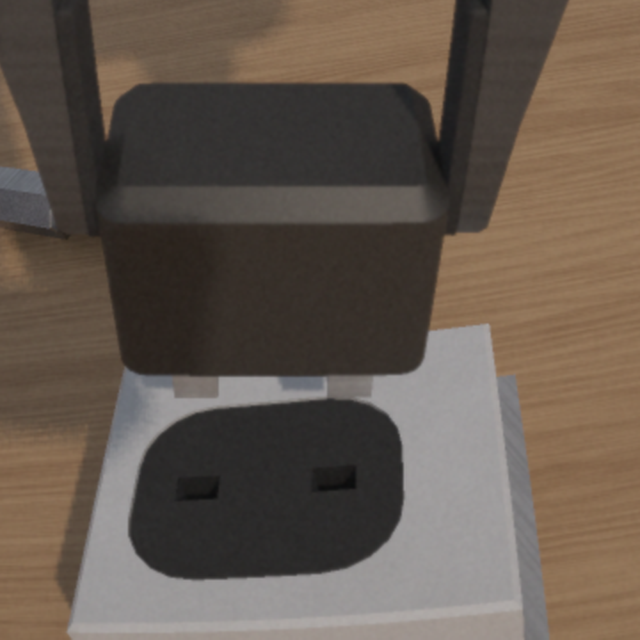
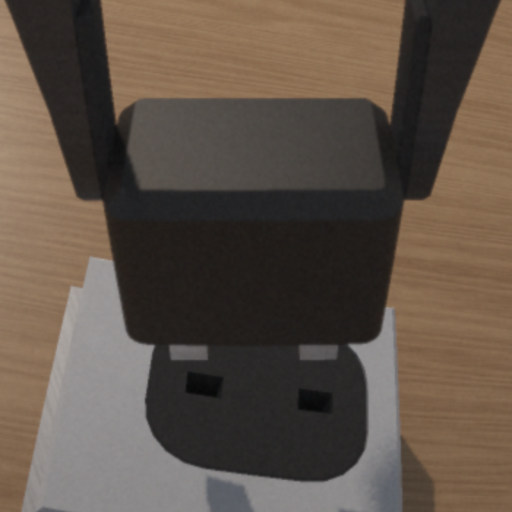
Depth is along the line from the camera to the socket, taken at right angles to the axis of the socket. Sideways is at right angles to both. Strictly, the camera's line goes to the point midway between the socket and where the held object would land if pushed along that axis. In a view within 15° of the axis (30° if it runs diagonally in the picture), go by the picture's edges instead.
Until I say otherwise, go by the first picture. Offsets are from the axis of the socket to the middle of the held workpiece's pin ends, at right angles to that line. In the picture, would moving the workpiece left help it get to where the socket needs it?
Yes
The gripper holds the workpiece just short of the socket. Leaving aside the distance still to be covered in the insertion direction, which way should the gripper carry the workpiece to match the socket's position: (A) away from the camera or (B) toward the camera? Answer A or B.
B
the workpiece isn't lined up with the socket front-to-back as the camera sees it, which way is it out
back, away from the camera
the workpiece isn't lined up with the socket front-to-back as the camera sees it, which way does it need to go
forward, toward the camera
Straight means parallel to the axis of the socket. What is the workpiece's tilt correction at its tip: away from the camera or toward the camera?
The tip needs 8° toward the camera.
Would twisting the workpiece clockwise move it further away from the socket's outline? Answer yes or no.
No
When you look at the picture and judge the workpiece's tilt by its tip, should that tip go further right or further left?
The tip should go further right.
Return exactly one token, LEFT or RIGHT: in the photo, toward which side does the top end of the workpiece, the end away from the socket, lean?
RIGHT
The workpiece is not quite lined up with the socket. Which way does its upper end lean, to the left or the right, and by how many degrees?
To the right, 10°
